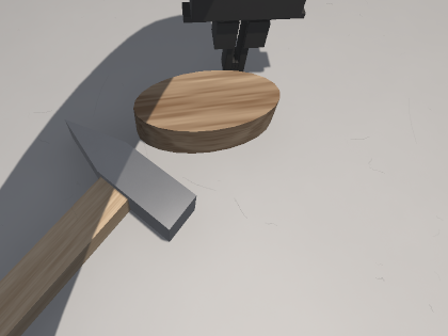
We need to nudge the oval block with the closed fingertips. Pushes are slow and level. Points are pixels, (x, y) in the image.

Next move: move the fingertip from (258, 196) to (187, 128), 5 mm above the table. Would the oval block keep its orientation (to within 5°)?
No.
